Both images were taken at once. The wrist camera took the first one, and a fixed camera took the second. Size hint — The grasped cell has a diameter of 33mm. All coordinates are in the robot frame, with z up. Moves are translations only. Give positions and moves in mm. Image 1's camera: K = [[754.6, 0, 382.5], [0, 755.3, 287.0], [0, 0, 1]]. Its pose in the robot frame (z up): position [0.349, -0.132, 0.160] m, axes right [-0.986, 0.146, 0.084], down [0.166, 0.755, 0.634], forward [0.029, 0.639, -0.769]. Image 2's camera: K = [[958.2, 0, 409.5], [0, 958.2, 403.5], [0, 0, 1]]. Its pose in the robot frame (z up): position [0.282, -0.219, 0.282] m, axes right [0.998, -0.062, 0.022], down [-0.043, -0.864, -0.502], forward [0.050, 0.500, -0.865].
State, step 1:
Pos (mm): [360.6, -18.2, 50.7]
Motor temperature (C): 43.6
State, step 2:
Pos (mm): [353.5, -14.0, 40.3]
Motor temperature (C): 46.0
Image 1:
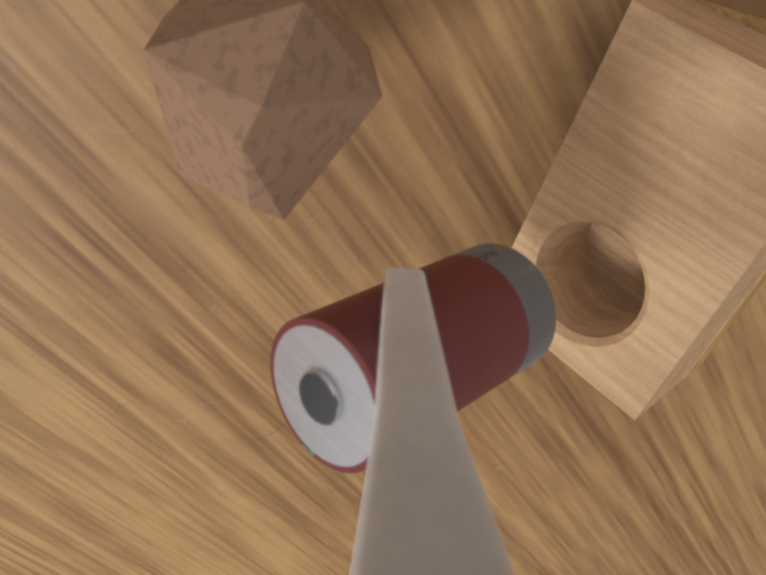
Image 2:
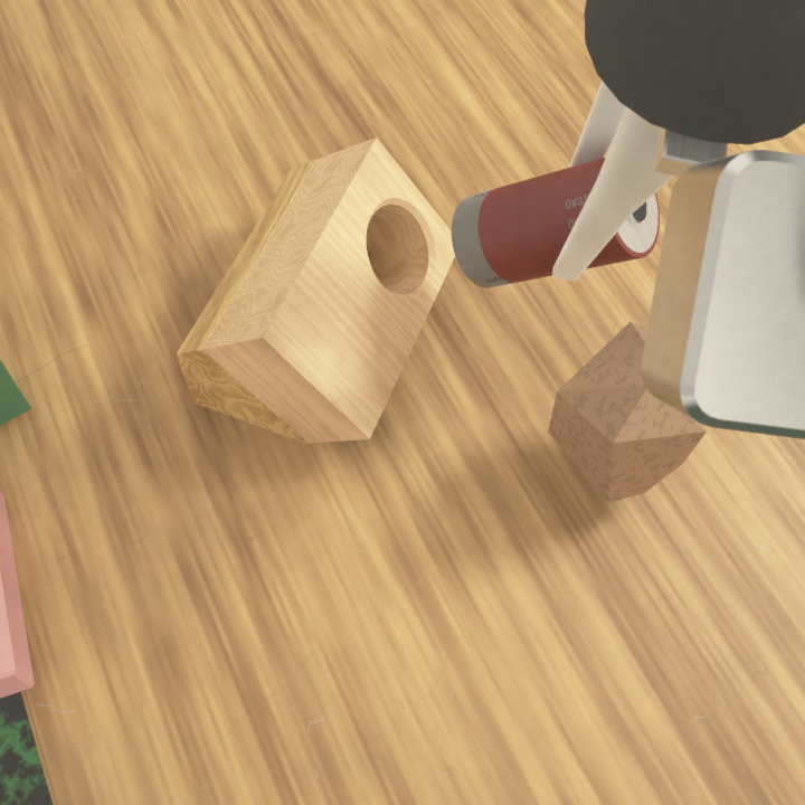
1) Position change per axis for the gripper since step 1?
[-7.1, 4.2, -10.4]
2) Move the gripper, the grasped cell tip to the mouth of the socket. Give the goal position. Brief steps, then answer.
Now at [353.5, -14.0, 40.3]
Move by [-26.8, 12.5, -17.5]
x: 353.5 - 26.8 = 326.7
y: -14.0 + 12.5 = -1.5
z: 40.3 - 17.5 = 22.8
So: [326.7, -1.5, 22.8]
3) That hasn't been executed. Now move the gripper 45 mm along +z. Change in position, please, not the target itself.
[0.0, 0.0, 45.0]
